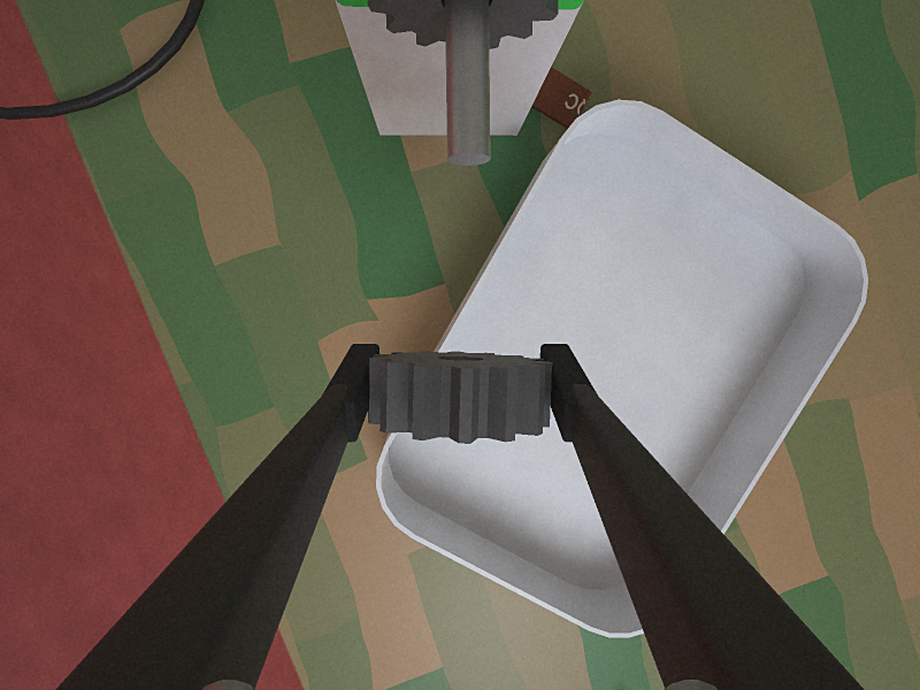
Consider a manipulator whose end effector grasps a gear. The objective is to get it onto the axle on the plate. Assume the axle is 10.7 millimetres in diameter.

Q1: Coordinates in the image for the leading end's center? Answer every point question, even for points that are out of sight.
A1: [460, 358]
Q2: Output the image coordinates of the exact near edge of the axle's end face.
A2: [469, 153]
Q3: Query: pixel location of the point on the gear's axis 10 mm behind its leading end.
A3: [459, 395]
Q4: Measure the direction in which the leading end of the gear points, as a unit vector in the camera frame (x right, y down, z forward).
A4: [0.03, -1.00, -0.06]
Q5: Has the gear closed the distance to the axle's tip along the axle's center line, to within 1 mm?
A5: no
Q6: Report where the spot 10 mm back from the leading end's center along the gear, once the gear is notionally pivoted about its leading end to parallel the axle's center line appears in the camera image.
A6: [461, 395]
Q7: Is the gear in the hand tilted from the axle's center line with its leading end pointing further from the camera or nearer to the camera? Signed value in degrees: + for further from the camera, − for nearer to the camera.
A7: 2
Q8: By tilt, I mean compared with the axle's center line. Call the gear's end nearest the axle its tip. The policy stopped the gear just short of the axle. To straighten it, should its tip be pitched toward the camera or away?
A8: Its tip should be pitched toward the camera.
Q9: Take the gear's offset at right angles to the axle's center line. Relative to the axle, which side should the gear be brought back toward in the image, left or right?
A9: Right
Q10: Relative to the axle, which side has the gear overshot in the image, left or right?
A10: Left
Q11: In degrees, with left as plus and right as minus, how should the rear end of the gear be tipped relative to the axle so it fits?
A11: -3°
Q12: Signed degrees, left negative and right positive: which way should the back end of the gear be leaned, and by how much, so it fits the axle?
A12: +3°
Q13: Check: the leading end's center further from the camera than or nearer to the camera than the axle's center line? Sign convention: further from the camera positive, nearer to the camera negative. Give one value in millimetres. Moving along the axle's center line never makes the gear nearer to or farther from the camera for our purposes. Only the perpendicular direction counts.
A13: 5.5
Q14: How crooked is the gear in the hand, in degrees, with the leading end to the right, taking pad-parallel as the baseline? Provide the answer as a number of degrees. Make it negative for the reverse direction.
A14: 2
